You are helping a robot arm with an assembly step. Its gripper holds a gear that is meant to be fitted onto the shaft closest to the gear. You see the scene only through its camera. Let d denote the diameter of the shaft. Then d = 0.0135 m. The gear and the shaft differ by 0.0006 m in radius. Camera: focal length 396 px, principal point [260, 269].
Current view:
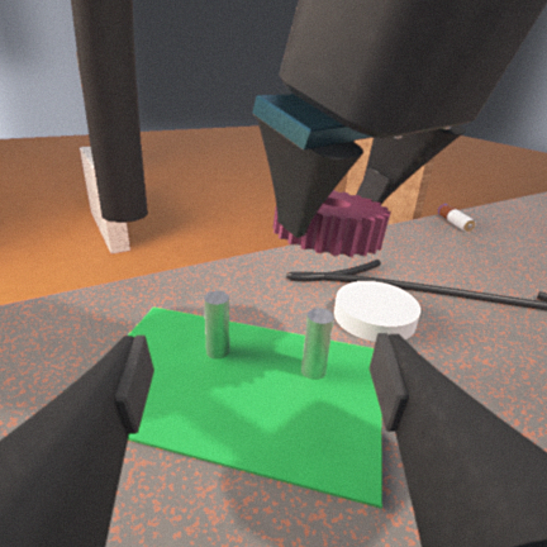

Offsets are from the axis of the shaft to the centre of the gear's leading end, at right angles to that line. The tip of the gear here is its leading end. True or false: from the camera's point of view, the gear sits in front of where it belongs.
True

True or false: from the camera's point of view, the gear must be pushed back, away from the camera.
True

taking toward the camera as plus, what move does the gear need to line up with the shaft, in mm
-3 mm

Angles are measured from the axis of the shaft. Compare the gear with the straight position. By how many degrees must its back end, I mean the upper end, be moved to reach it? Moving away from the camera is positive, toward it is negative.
-4°

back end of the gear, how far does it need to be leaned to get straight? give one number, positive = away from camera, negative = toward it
-4°

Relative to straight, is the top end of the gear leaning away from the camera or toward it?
It leans 4 degrees away from the camera.

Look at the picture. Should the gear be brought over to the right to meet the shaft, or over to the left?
right

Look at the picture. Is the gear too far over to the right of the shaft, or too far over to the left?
left

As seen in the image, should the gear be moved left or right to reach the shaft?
Right

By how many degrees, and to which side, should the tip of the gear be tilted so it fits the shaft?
4° to the right

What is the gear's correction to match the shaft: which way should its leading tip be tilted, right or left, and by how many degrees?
Right, 4 degrees
